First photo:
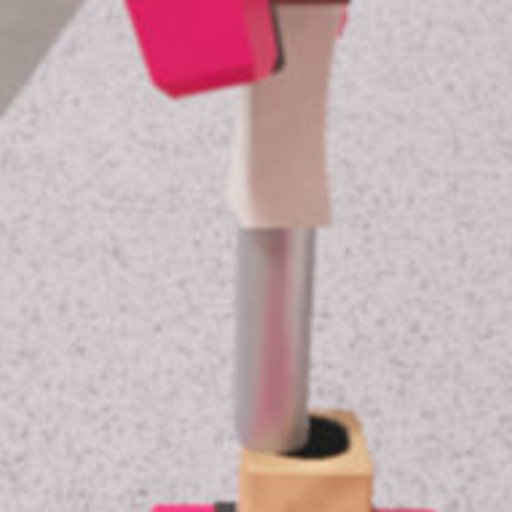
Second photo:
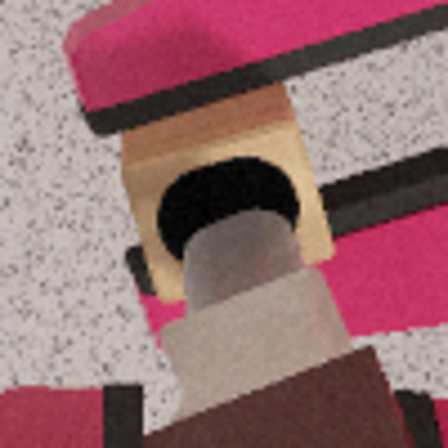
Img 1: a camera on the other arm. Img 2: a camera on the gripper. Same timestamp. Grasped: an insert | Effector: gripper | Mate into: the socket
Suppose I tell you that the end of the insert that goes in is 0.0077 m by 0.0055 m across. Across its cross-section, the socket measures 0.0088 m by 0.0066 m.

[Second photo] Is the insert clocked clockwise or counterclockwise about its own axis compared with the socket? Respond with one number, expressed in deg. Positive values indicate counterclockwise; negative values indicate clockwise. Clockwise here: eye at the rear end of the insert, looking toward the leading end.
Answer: +7
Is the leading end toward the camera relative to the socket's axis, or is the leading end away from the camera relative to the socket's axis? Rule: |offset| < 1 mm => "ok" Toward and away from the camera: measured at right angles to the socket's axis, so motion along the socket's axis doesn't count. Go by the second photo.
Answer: Away
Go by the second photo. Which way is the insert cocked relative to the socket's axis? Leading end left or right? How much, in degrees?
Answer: 0°
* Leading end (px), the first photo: [268, 433]
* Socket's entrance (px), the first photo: [304, 435]
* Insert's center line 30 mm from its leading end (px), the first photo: [283, 41]
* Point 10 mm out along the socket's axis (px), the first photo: [310, 314]
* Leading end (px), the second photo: [240, 255]
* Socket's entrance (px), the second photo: [228, 214]
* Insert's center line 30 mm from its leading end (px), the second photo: [272, 425]
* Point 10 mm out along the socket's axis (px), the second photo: [236, 259]
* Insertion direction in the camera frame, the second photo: [0.01, -0.23, 0.97]
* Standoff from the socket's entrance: 0.2 mm
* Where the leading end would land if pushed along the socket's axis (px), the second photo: [240, 254]
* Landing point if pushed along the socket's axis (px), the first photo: [268, 435]
